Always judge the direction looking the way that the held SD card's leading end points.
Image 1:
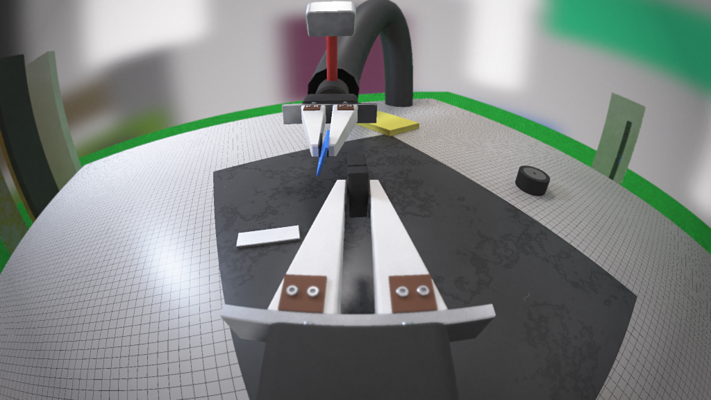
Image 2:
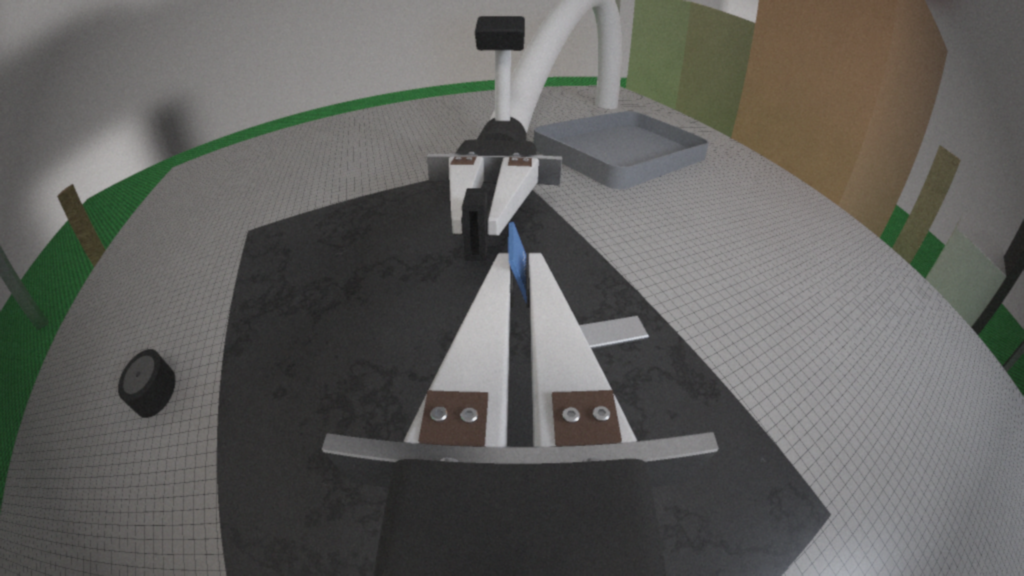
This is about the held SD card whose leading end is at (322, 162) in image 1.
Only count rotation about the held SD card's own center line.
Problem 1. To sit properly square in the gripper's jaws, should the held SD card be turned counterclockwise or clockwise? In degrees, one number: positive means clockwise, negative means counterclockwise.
18
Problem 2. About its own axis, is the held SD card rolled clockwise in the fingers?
no
